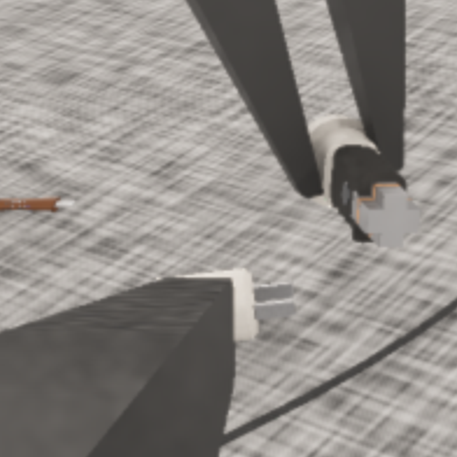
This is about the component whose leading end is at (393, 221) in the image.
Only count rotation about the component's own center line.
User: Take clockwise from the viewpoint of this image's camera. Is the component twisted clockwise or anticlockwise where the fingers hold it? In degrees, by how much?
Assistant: Clockwise, 18°
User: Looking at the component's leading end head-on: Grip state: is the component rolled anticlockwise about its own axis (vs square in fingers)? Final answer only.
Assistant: No
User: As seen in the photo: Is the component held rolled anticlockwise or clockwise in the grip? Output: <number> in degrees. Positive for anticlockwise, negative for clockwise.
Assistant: -18
